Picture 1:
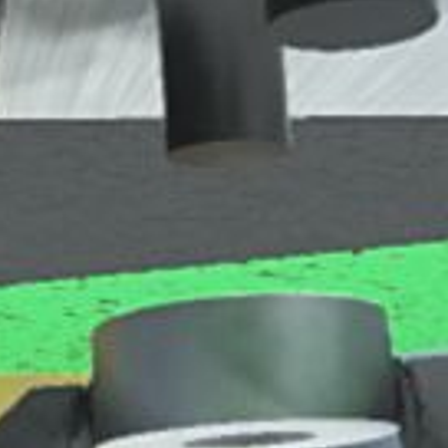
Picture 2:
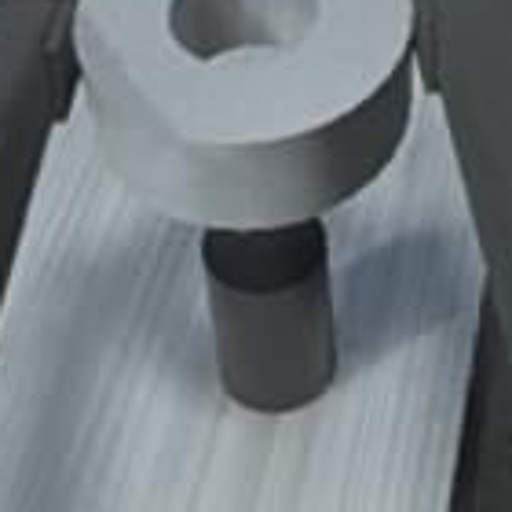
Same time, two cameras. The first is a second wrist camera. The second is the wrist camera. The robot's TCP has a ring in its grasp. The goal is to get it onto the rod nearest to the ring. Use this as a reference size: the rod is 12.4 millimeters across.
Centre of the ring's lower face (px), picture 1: (240, 323)
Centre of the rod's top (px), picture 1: (229, 154)
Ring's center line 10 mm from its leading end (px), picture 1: (247, 423)
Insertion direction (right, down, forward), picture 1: [-0.08, -0.99, 0.09]
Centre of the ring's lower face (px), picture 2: (252, 99)
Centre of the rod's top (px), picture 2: (264, 243)
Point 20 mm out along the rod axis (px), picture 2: (248, 92)
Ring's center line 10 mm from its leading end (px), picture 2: (244, 23)
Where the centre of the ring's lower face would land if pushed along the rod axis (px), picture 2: (265, 220)
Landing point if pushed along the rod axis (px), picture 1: (228, 160)
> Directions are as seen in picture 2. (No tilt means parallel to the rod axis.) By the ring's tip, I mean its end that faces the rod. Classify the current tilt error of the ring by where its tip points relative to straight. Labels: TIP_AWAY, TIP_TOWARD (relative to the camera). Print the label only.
TIP_AWAY
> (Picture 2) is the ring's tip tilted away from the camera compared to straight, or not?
yes
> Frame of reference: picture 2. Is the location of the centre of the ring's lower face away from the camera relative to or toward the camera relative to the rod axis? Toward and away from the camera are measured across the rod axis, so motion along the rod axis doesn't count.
Away
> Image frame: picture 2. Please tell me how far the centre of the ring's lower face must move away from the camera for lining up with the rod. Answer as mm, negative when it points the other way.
-2.9
